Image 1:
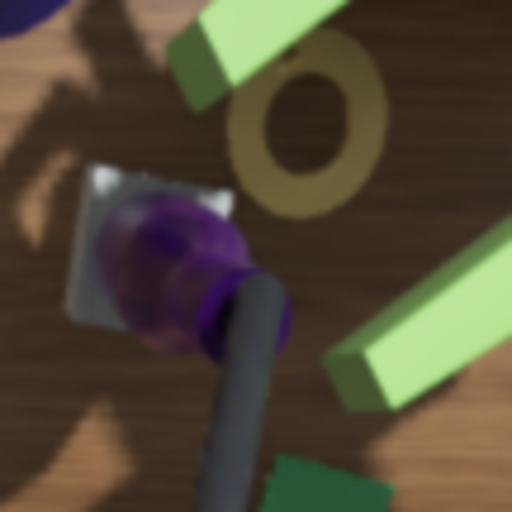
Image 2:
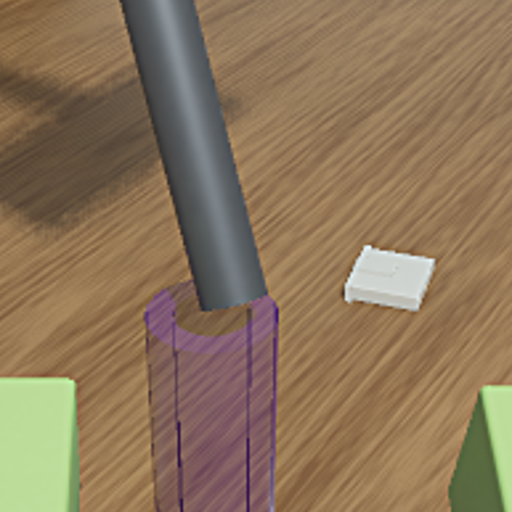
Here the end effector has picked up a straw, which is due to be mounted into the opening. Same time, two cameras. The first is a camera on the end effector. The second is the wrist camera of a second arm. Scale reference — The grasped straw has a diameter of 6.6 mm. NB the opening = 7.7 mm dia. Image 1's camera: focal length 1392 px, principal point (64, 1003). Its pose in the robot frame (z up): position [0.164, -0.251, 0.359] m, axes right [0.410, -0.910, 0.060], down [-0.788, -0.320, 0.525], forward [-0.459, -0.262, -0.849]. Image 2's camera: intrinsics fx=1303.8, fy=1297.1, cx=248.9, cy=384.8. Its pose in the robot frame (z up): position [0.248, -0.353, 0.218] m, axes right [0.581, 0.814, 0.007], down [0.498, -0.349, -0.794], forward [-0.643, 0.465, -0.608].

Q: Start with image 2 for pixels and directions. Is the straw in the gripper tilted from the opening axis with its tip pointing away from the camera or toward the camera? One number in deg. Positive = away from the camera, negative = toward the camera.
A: -26

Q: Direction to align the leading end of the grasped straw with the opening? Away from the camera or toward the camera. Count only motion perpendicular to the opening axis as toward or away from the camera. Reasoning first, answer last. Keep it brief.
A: Tip at (234, 301), opening at (211, 314)
Gap along the axis ≈ 3.5 mm
Pushed straight in, it lands at (234, 331)
Its miss has a component of 17.8 px toward the camera
Scale that way ≈ 5.8 px/mm
Offset = 17.8 / 5.8 = 3.1 mm
Answer: away

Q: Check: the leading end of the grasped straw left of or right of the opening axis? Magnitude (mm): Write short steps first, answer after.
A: Tip at (234, 301), opening at (211, 314)
Gap along the axis ≈ 3.5 mm
Pushed straight in, it lands at (234, 331)
Its miss has a component of 22.5 px right
Scale that way ≈ 10.23 px/mm
Offset = 22.5 / 10.23 = 2.2 mm
Answer: 2.2 mm right
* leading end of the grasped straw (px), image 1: (260, 295)
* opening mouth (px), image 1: (243, 321)
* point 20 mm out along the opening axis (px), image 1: (270, 338)
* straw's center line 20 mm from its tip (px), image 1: (243, 383)
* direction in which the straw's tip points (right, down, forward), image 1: [0.19, -0.83, 0.53]
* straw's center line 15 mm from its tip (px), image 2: (194, 146)
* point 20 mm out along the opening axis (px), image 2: (209, 129)
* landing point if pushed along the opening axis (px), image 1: (255, 293)
